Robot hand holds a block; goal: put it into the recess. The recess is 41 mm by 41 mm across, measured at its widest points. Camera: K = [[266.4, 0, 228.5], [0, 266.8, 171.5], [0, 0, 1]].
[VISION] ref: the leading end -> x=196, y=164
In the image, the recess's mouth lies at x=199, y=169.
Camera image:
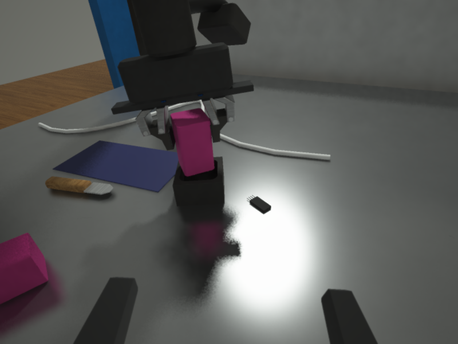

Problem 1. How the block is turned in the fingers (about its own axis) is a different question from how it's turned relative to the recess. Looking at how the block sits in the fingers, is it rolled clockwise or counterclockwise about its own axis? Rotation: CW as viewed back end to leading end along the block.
Counterclockwise

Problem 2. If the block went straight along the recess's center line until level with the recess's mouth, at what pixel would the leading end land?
x=196, y=167

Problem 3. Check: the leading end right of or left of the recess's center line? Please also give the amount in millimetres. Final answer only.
2.4 mm left

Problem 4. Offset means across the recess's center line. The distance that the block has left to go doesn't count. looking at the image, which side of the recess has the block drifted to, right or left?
left

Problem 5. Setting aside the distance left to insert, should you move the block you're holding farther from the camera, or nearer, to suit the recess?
Nearer

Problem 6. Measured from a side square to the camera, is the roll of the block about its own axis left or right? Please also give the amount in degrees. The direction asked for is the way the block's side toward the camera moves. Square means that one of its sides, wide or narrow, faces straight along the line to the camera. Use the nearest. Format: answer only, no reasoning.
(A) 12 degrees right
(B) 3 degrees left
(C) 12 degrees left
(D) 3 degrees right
A

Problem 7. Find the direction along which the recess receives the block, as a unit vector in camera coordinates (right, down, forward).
[0.05, 0.83, 0.55]

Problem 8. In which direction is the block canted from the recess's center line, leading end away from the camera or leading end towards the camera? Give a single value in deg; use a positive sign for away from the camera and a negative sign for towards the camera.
4

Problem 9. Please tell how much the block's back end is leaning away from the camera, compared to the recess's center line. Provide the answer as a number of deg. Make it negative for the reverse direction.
-4

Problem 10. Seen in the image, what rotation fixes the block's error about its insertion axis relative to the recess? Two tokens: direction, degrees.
clockwise 20

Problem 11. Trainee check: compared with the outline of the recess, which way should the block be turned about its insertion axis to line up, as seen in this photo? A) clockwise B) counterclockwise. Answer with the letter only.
A

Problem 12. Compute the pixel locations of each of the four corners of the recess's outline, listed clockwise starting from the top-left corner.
x=182, y=161, x=217, y=159, x=217, y=179, x=178, y=181

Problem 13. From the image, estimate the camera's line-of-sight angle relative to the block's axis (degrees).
55

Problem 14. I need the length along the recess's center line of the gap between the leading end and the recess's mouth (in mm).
4.0

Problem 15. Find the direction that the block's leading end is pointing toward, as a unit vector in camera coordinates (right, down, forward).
[0.04, 0.79, 0.61]
